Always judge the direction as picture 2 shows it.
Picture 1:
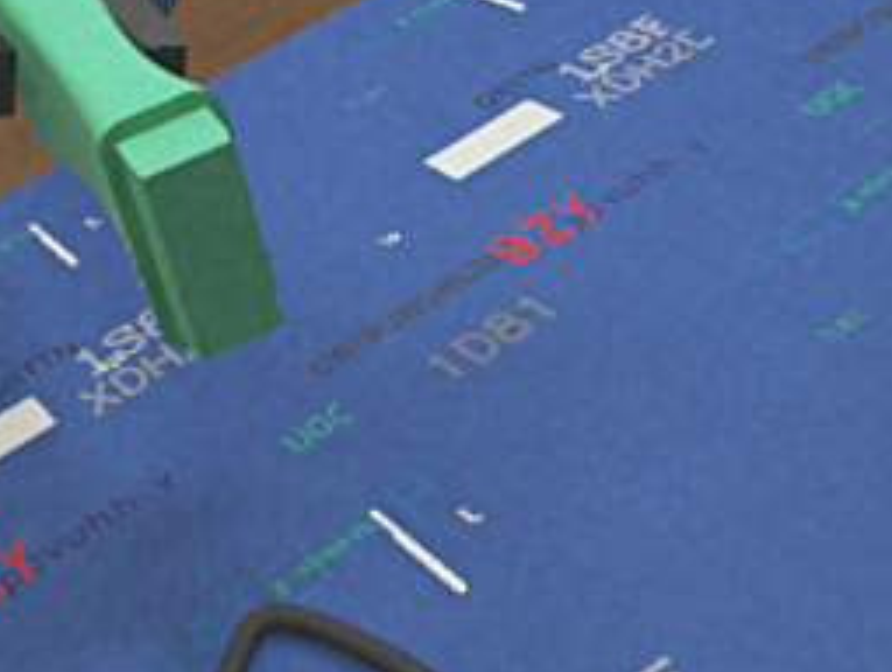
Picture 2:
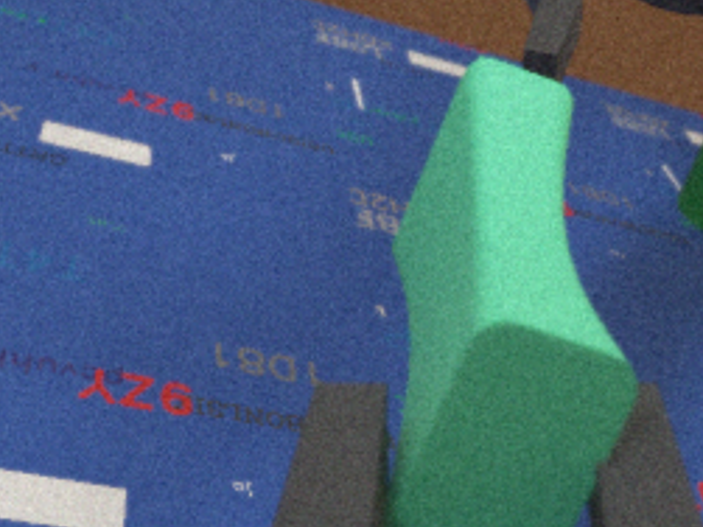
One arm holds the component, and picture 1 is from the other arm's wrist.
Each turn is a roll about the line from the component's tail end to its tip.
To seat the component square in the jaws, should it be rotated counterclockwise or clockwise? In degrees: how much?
Counterclockwise, 22 degrees

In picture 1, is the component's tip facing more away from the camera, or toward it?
Toward

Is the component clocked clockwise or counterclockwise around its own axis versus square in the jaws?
Clockwise
